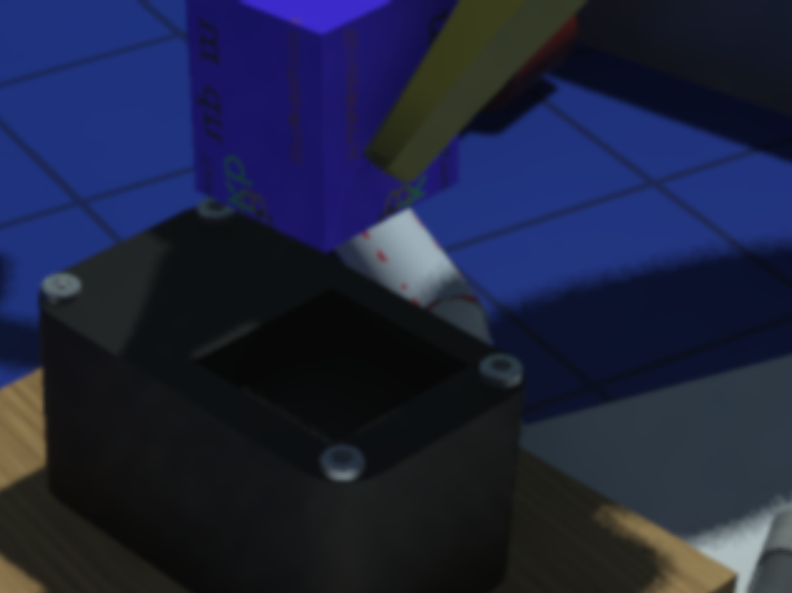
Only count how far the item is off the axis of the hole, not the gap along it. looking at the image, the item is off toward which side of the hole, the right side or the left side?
the left side

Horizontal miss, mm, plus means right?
-1.9 mm

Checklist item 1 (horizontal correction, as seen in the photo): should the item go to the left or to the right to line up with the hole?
Right

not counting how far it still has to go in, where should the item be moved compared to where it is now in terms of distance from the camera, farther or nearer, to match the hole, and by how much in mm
farther, 2.1 mm

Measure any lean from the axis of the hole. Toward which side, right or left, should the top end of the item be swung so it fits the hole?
right

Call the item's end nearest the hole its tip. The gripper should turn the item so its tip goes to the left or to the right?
So the tip goes to the left.

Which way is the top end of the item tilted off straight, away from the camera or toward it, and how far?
Away from the camera, 2 degrees

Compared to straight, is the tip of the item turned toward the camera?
Yes
